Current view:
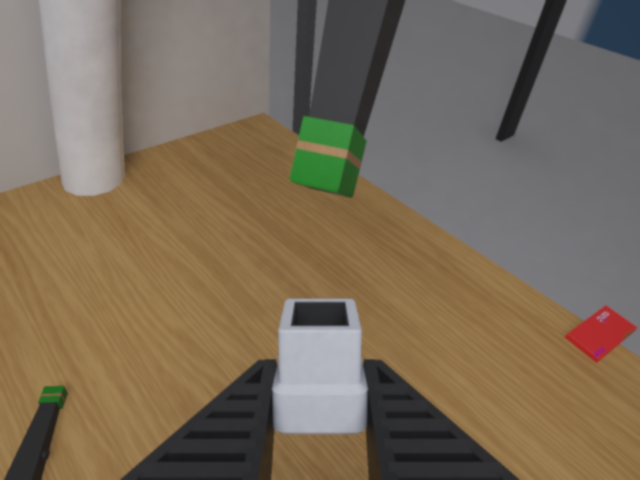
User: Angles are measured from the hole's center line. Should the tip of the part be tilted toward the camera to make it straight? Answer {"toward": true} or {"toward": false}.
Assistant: {"toward": false}
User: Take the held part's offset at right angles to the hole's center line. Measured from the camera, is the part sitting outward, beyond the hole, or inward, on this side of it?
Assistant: Outward
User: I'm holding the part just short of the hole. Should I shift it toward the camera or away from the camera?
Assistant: I should shift it toward the camera.
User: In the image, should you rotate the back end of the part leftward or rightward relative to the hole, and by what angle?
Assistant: Leftward, 13°
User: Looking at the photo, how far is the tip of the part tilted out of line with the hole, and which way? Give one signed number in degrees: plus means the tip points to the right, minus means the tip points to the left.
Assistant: -13°
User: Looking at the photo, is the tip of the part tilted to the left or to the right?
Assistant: To the left.
